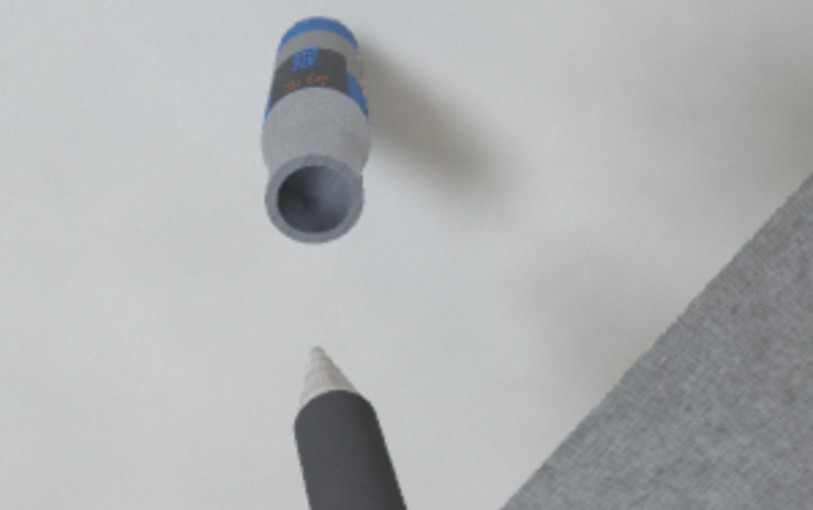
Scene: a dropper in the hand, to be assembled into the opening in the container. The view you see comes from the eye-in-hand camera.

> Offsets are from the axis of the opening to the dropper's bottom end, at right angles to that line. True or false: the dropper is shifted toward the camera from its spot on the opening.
False
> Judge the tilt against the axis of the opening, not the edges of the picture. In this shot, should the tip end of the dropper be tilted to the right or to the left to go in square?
It should be tilted to the right.
